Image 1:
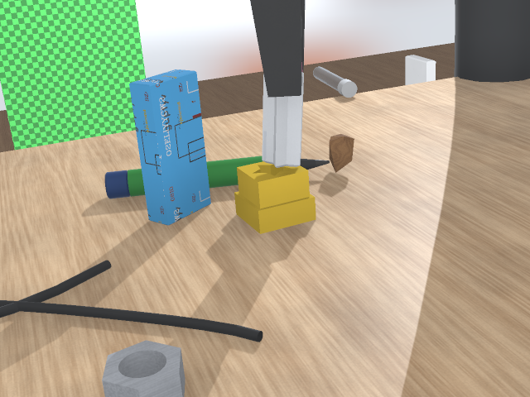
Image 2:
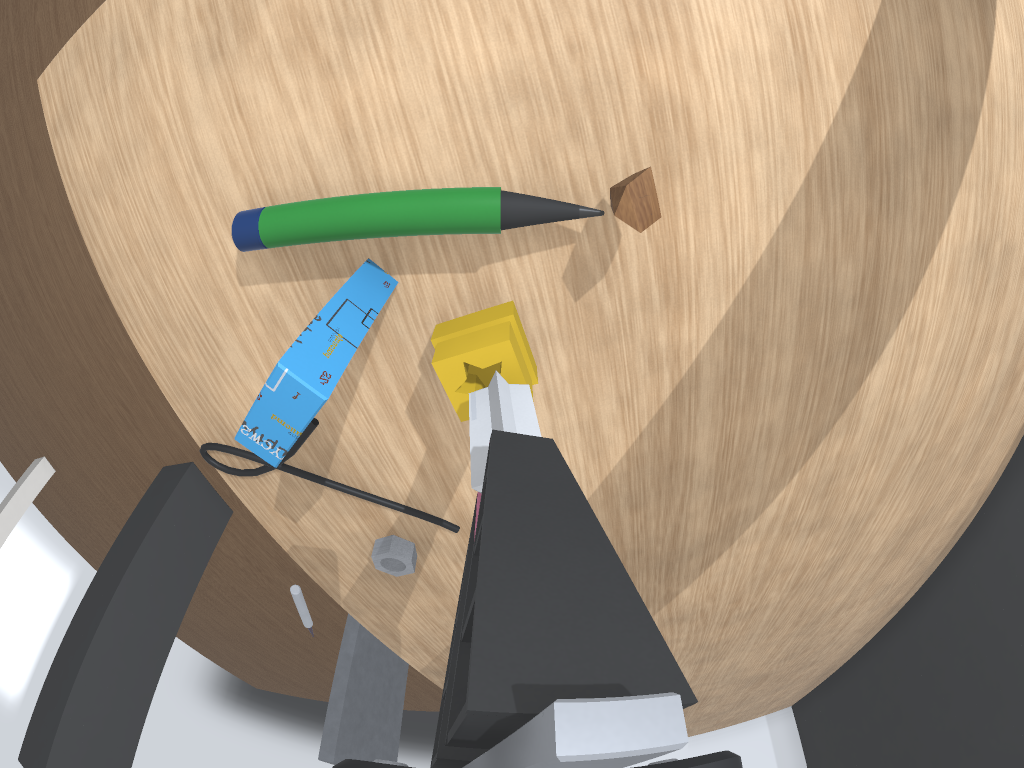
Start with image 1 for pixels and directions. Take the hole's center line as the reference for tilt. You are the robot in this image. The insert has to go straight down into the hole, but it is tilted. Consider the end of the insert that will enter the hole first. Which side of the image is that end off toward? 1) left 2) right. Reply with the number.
1
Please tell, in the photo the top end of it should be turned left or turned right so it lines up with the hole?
left
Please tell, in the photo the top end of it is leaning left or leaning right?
right
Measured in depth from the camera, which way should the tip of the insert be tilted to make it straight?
Away from the camera
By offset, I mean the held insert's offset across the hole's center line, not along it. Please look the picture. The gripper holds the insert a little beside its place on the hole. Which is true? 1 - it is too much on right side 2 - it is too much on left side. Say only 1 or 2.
1
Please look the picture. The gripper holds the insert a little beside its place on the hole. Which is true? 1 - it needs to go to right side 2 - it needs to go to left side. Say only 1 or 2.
2
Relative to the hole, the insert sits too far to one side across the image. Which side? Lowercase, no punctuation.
right
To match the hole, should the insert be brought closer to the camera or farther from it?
Farther
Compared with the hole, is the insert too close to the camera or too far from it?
Too close
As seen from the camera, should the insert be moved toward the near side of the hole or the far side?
far
